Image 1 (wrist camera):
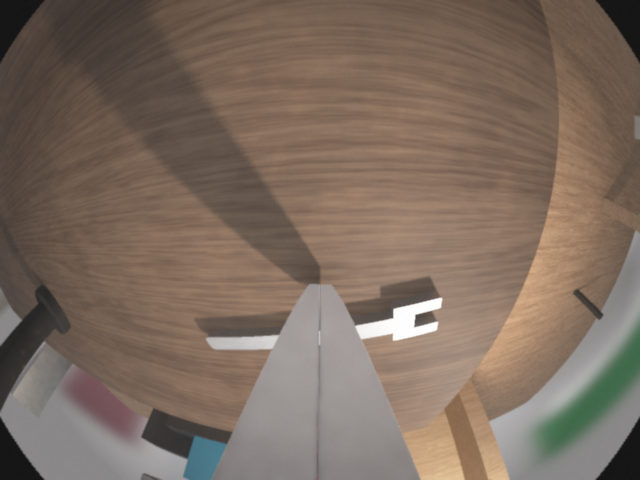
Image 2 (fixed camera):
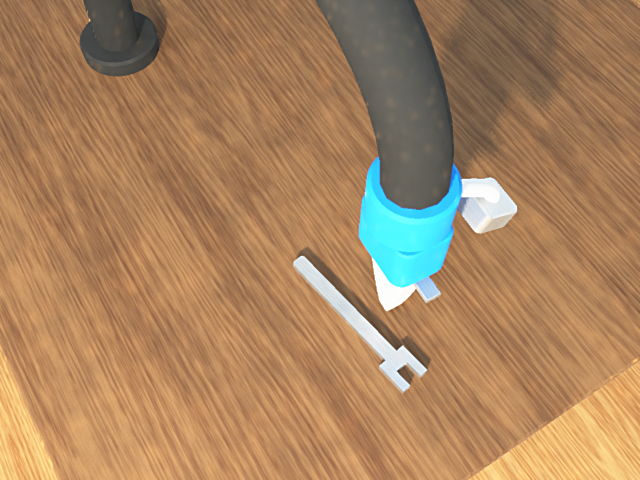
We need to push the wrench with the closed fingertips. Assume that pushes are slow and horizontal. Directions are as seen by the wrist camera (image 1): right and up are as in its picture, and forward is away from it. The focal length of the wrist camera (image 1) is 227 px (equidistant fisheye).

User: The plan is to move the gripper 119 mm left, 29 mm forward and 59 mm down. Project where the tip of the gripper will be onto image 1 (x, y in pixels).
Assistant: [180, 342]

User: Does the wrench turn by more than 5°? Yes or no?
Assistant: No
